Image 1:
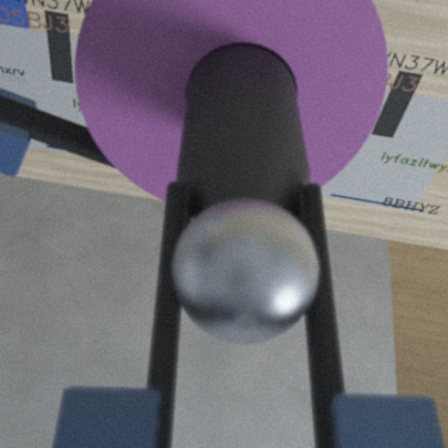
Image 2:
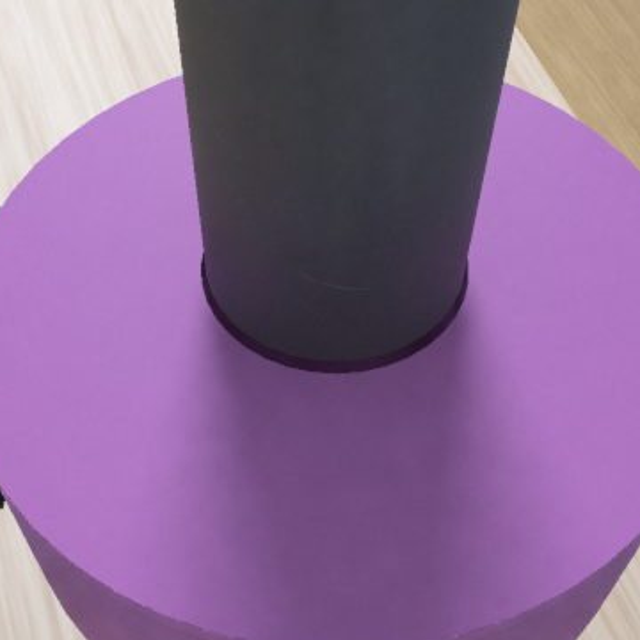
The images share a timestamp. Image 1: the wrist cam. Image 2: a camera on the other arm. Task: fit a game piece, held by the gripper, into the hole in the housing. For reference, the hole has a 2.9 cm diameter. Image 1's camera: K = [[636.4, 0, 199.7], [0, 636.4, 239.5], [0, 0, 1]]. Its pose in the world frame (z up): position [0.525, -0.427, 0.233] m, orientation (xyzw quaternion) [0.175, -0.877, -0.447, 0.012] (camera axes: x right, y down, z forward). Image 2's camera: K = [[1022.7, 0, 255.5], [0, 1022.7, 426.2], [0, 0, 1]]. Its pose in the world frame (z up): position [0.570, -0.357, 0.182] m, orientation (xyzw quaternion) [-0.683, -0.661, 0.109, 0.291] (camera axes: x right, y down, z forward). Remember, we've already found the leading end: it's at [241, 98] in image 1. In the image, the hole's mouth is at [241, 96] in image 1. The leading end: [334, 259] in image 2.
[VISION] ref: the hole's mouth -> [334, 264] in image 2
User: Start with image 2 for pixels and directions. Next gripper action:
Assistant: It's lined up and straight, so slide it straight in.
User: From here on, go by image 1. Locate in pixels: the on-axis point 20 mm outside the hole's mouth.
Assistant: [241, 133]
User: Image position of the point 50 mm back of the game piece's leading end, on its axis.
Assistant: [243, 209]
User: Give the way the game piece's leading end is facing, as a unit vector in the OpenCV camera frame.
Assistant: [0.04, -0.61, 0.79]
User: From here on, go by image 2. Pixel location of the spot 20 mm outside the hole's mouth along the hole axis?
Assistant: [339, 119]
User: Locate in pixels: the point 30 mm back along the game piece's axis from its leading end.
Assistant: [343, 17]
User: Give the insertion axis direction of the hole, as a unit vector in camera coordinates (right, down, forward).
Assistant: [0.04, 0.53, 0.85]
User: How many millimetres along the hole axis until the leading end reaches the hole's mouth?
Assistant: 1 mm
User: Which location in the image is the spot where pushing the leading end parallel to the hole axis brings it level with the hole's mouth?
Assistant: [334, 264]
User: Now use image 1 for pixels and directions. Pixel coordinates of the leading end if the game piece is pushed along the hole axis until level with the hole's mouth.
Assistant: [241, 96]
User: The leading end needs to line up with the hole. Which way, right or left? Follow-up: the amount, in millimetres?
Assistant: 0 mm
